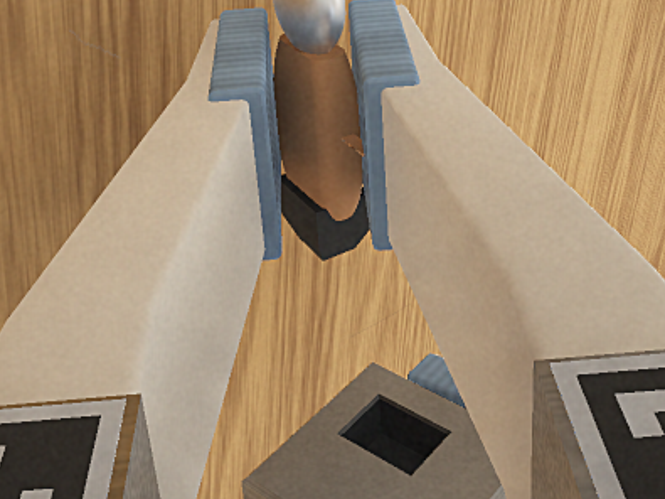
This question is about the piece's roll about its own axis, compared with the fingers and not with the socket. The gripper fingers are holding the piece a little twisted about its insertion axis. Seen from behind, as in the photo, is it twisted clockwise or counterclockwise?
Counterclockwise
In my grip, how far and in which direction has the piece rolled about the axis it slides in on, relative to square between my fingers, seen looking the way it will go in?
27.7° counterclockwise
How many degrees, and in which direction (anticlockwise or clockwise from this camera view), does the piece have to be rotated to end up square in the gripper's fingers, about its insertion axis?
27.7°, clockwise
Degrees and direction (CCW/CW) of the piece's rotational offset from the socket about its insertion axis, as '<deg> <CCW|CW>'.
19.6 CW
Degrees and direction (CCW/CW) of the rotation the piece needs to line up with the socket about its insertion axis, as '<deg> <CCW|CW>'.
19.6 CCW
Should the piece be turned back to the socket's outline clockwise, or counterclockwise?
counterclockwise
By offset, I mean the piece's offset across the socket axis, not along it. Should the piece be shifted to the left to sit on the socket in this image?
No
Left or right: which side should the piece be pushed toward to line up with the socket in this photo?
right
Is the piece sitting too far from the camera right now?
Yes
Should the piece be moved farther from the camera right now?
No
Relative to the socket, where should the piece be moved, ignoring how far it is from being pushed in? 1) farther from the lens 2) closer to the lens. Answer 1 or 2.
2
